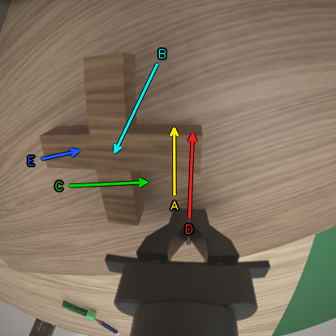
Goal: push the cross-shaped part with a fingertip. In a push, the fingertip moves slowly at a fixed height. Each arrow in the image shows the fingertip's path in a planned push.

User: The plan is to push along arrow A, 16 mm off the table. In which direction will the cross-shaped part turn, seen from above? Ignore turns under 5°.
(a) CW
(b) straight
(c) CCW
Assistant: c

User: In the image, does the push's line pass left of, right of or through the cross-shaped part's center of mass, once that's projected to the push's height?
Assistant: Right of it

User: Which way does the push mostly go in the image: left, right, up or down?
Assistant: up

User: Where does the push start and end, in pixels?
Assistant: From (174, 194) to (174, 128)
